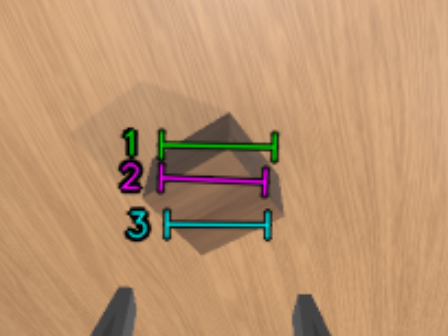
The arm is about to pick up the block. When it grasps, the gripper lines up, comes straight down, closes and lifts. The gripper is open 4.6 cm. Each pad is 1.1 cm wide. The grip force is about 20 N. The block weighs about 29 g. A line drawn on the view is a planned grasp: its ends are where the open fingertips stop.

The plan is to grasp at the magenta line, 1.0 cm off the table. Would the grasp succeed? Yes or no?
No
